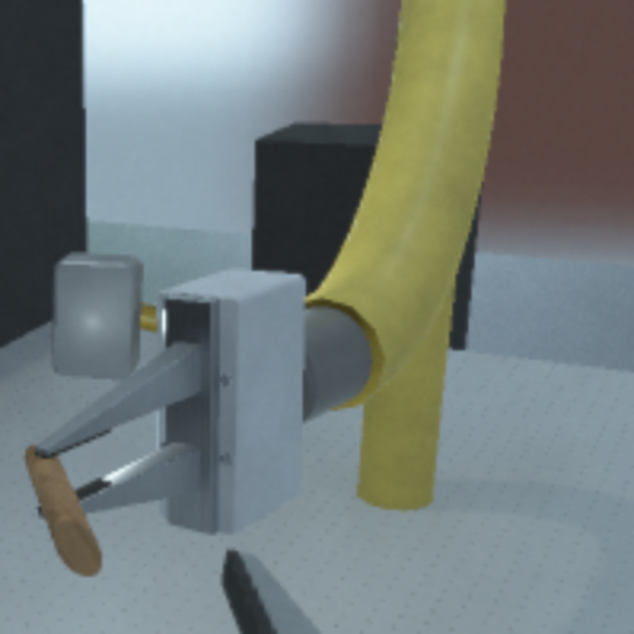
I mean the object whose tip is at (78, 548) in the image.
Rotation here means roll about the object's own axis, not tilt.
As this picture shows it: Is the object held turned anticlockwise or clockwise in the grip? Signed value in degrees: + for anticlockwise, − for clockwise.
29.4
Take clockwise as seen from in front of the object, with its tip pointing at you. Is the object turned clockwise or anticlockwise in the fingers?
Anticlockwise
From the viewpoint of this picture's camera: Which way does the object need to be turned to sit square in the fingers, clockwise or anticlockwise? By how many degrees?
29.4° clockwise
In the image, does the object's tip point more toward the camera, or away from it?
Toward
